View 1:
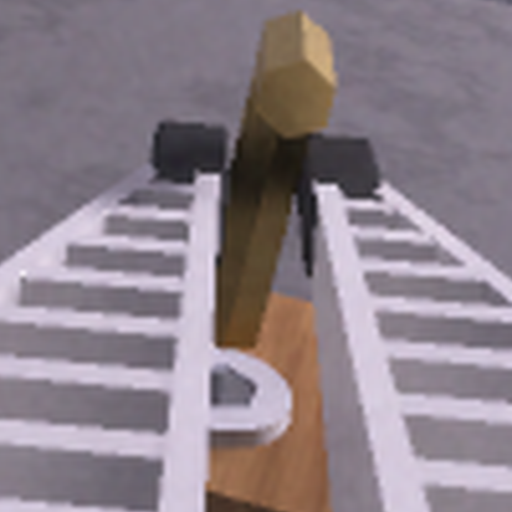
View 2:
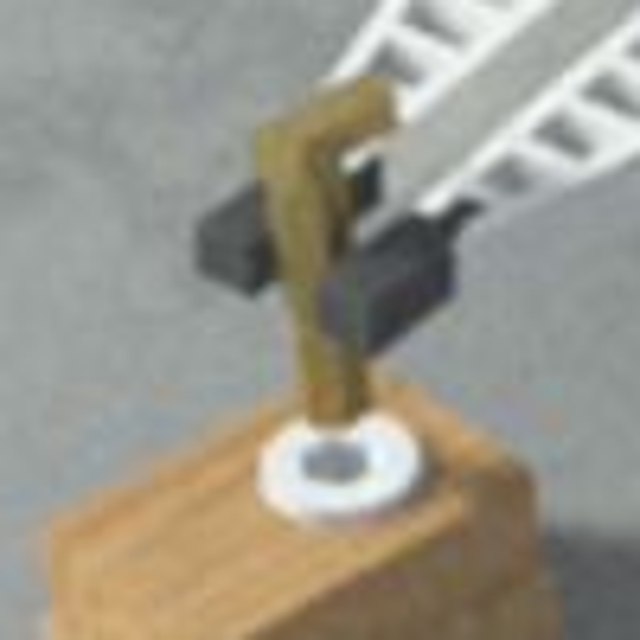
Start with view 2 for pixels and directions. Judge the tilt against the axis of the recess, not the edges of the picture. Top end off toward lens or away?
away

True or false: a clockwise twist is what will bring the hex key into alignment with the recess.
True
